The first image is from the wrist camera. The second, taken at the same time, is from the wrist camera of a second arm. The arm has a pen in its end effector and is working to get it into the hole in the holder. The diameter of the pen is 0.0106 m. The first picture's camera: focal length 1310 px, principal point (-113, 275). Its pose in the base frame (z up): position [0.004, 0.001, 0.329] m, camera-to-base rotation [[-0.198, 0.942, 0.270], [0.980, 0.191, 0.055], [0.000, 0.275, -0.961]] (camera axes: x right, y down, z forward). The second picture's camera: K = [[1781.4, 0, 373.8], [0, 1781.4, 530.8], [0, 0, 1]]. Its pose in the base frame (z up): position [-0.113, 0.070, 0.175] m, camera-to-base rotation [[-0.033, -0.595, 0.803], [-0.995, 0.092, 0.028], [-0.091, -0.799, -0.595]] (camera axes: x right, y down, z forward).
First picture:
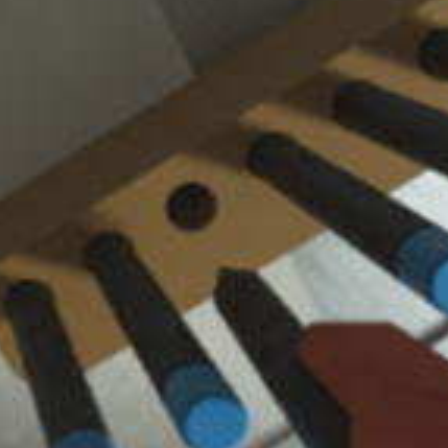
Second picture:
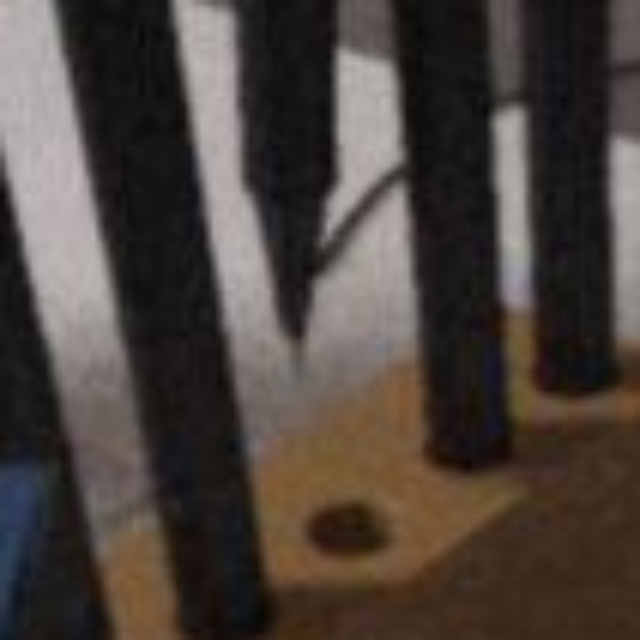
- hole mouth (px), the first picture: (190, 207)
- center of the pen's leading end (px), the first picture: (219, 267)
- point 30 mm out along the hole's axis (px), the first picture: (224, 241)
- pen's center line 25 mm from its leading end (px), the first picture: (241, 296)
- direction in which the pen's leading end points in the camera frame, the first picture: [0.08, -0.22, 0.97]
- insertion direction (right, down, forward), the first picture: [0.00, -0.28, 0.96]
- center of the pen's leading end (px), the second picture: (296, 379)
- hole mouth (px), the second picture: (354, 527)
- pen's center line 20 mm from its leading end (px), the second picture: (291, 224)
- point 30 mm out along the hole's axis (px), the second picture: (326, 300)
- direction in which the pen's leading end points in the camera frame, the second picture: [0.00, 0.78, 0.62]
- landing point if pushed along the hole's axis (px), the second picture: (311, 489)
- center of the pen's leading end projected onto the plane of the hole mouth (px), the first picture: (202, 248)
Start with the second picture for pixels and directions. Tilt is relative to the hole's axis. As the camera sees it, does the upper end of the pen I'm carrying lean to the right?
Yes
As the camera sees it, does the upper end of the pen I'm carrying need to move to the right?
No
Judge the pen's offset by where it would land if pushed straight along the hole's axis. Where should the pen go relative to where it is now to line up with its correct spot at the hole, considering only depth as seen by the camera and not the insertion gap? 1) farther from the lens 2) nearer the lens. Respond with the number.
2
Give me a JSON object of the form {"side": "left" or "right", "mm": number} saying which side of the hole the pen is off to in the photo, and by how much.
{"side": "left", "mm": 4.4}
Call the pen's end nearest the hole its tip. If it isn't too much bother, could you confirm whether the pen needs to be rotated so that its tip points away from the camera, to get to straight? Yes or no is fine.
No
